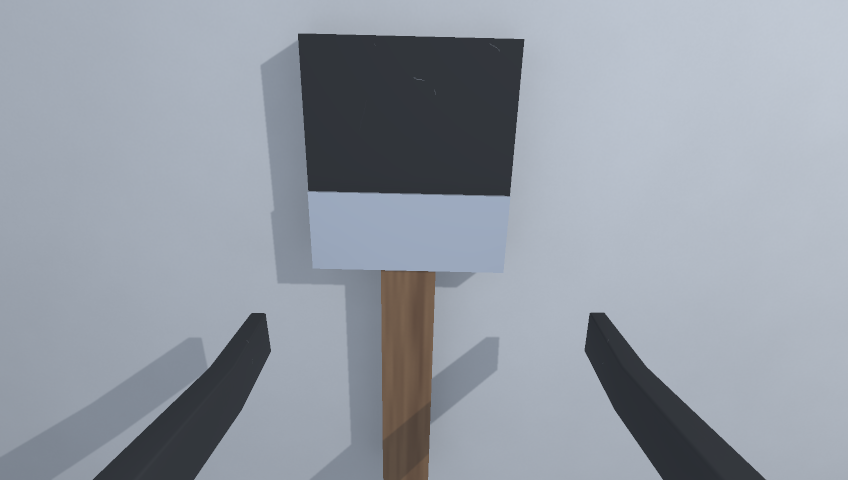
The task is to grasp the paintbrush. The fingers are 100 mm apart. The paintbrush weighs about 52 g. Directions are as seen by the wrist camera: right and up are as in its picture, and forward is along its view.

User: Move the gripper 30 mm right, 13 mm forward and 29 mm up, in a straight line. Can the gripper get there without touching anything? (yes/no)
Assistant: no
